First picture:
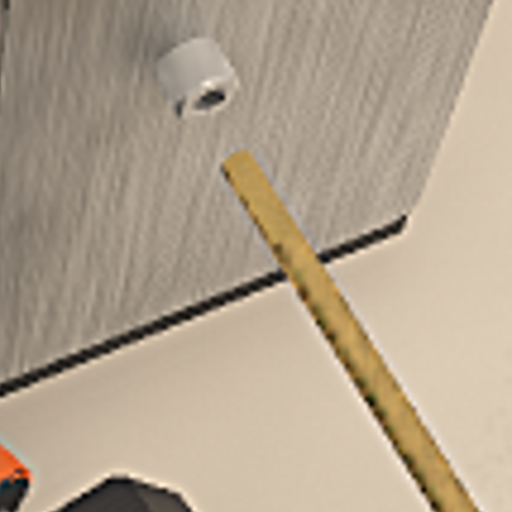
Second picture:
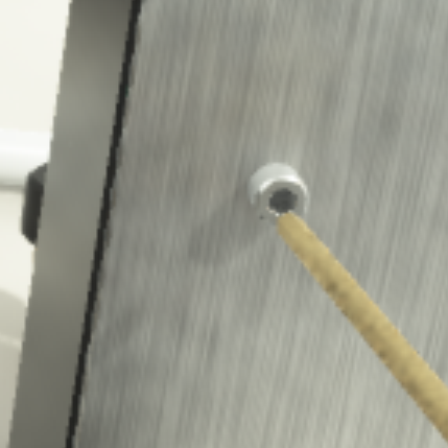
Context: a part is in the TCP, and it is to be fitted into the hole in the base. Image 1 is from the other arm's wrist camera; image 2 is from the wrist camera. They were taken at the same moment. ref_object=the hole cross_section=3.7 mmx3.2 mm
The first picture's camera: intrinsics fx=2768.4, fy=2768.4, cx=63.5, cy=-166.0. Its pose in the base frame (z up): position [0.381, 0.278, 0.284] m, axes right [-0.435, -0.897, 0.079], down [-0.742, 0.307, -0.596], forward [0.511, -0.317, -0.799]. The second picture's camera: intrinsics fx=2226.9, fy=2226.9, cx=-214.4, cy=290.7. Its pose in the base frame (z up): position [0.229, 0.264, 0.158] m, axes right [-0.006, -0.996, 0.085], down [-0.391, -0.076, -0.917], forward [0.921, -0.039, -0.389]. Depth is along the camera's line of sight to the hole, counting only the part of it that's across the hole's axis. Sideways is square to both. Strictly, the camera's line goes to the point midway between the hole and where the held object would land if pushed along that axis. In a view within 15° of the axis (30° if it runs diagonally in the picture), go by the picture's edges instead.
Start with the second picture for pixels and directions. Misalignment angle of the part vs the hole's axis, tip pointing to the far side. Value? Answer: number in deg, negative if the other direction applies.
5
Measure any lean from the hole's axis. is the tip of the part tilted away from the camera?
yes
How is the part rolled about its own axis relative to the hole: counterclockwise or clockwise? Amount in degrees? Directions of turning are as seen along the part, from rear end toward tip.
Can't tell exactly from this view: somewhere between 1 degree clockwise and 30 degrees counterclockwise. I'd look again from closer, or from another side.
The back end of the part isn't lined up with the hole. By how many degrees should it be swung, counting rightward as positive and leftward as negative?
-3°
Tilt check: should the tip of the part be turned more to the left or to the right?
right
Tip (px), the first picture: (235, 160)
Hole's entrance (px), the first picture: (209, 101)
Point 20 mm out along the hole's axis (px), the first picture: (312, 278)
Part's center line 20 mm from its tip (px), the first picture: (343, 332)
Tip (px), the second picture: (288, 224)
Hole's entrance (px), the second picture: (282, 202)
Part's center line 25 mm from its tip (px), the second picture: (338, 284)
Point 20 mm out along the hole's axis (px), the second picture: (318, 263)
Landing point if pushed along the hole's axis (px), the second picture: (277, 205)
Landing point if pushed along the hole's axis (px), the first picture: (203, 106)
